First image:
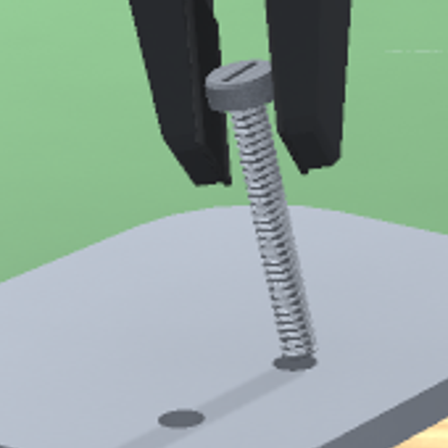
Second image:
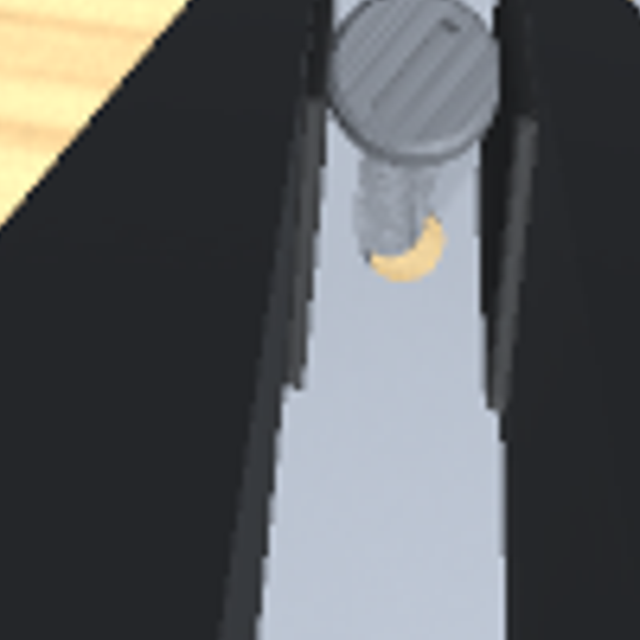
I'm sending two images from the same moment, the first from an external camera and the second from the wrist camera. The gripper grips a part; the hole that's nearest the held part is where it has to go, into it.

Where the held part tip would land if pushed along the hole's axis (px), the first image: [300, 364]
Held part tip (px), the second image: [388, 224]
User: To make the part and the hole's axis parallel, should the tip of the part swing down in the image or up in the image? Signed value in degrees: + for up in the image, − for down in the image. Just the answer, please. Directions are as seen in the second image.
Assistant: +3
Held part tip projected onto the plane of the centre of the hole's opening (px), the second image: [391, 228]
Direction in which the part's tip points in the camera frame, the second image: [0.10, 0.39, 0.92]
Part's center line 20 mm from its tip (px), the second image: [403, 135]
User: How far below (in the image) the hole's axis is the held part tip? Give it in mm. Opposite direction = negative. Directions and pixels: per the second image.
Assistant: -1
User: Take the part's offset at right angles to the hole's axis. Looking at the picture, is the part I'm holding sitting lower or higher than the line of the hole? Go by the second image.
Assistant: higher
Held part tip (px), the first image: [300, 352]
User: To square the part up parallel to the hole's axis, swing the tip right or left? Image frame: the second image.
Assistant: Right
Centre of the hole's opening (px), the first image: [295, 362]
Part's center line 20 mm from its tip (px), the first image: [263, 178]
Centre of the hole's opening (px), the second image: [401, 239]
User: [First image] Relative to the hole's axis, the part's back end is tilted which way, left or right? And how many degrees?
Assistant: 9° left
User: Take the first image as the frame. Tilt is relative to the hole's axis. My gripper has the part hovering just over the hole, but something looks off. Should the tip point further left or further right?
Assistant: Further left.
